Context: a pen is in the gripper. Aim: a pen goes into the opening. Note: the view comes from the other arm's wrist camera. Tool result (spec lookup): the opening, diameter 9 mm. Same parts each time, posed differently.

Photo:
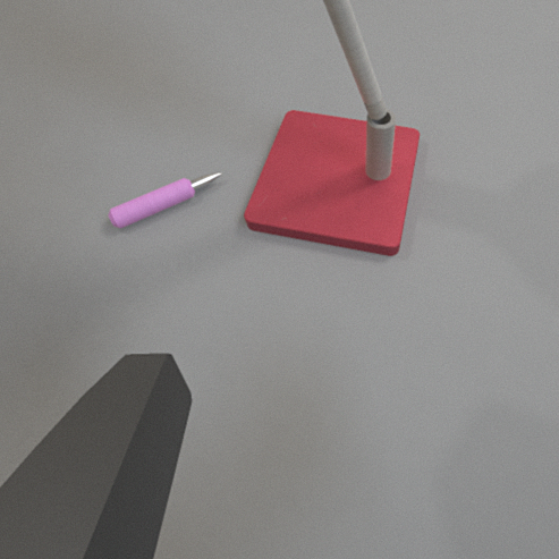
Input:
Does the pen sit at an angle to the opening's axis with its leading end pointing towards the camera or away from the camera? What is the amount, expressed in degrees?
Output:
Away, 6 degrees
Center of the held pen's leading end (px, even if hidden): [378, 113]
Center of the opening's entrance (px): [381, 117]
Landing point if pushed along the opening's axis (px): [377, 117]

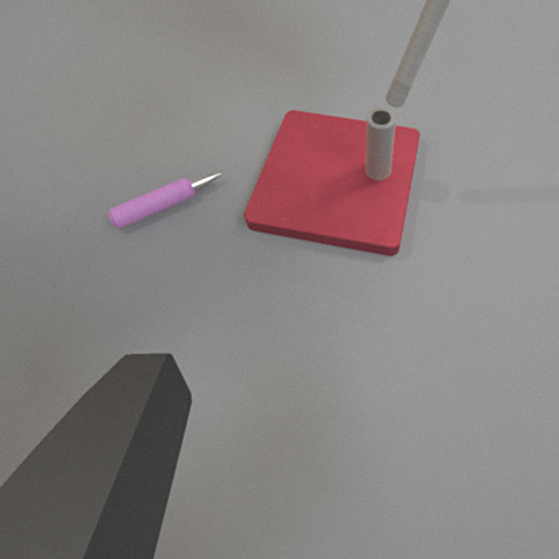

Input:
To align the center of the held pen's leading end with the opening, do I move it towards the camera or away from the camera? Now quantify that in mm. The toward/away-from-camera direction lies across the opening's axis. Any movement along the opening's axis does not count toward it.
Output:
Away, 1.2 mm

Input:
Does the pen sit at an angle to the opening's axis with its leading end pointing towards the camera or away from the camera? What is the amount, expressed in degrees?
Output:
Towards, 13 degrees
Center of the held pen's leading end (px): [393, 102]
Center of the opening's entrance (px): [381, 117]
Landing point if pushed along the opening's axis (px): [392, 120]

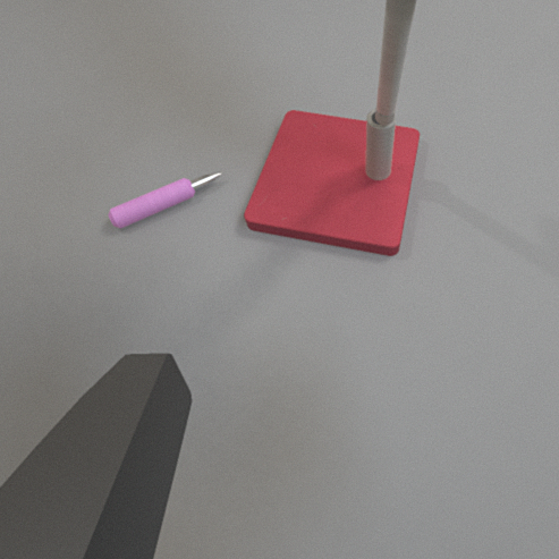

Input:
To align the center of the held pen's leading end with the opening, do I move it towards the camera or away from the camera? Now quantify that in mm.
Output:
Away, 3.5 mm

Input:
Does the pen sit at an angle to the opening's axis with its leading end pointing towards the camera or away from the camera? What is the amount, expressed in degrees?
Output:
Away, 22 degrees
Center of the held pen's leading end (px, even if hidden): [384, 117]
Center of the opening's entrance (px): [381, 117]
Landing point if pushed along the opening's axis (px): [384, 123]

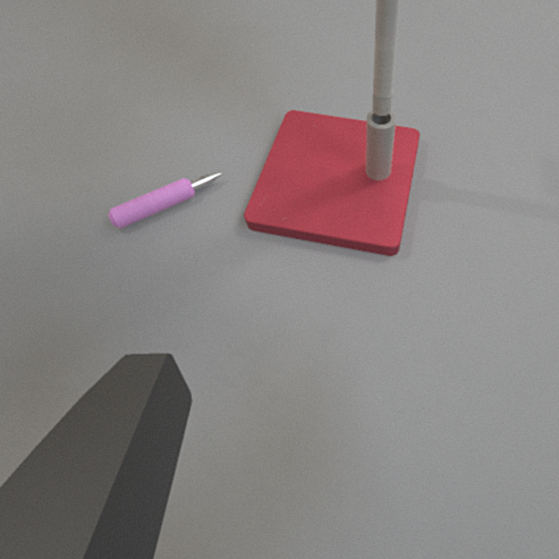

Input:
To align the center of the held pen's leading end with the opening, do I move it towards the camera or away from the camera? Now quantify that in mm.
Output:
0.0 mm

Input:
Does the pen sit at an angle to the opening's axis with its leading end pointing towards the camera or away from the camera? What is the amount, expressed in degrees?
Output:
0 degrees
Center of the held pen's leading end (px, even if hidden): [381, 110]
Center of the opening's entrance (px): [381, 117]
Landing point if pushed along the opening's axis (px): [381, 117]

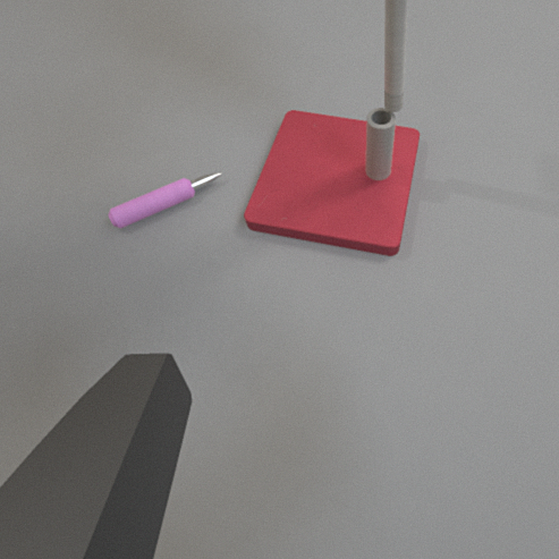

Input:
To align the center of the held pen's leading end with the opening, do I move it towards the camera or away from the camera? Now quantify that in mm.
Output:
Towards, 4.9 mm

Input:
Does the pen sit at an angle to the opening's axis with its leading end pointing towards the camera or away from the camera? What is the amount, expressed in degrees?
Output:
Away, 2 degrees
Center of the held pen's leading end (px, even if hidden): [393, 107]
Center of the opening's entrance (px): [381, 117]
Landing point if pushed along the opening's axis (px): [393, 110]

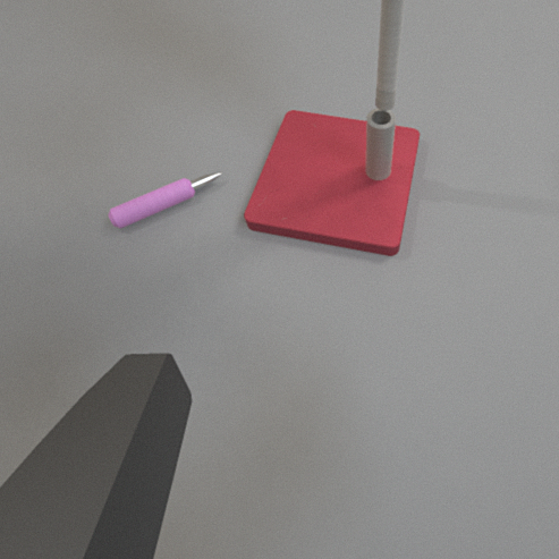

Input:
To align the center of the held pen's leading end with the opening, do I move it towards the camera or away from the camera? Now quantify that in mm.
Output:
Away, 0.5 mm

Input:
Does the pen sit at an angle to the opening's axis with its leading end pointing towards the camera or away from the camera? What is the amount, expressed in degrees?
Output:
Towards, 2 degrees
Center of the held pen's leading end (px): [384, 106]
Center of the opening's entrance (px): [381, 117]
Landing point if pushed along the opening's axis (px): [383, 118]

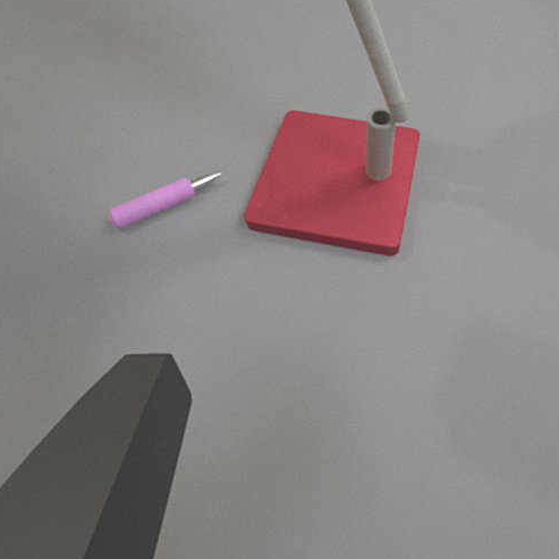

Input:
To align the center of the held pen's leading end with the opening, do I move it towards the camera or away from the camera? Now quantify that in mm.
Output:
Away, 1.8 mm

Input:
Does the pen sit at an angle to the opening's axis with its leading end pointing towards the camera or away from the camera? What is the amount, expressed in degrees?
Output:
Towards, 3 degrees
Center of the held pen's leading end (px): [402, 117]
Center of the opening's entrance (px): [381, 117]
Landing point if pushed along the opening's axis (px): [401, 121]

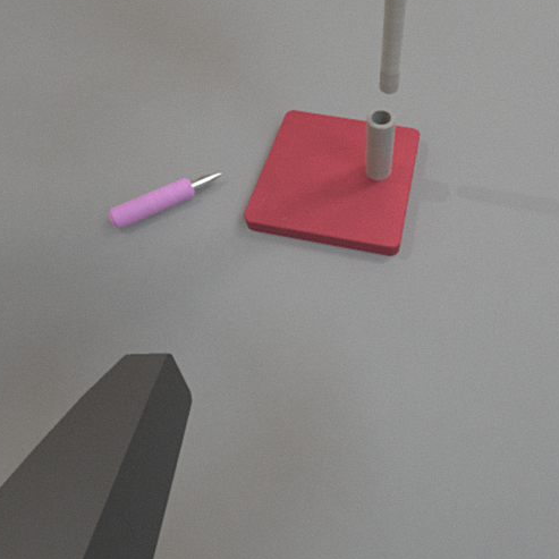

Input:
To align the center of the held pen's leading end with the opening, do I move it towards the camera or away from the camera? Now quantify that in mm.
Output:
Towards, 2.5 mm

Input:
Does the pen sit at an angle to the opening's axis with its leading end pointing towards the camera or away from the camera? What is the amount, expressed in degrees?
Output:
0 degrees
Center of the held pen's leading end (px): [388, 89]
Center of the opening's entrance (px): [381, 117]
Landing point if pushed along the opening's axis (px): [387, 113]
